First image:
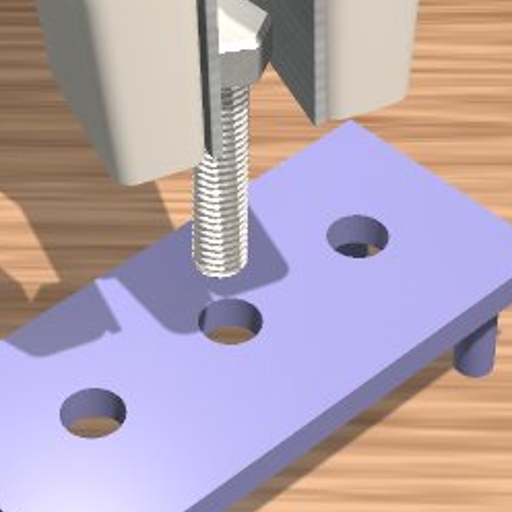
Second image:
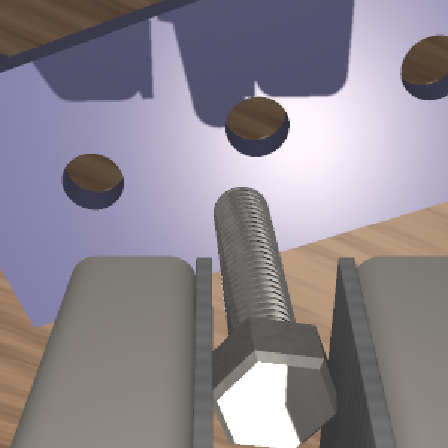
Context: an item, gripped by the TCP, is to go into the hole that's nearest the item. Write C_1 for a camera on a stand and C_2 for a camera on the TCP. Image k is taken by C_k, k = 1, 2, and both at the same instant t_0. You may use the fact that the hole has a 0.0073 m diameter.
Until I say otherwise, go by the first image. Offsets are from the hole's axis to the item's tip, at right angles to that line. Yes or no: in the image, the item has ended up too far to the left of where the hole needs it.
Yes
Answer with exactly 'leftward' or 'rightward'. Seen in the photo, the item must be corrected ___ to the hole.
rightward
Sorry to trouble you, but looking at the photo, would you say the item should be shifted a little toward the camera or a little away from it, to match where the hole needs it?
away
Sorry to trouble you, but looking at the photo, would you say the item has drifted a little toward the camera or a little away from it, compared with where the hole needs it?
toward
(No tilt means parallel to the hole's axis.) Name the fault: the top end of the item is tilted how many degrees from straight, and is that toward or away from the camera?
2 degrees away from the camera
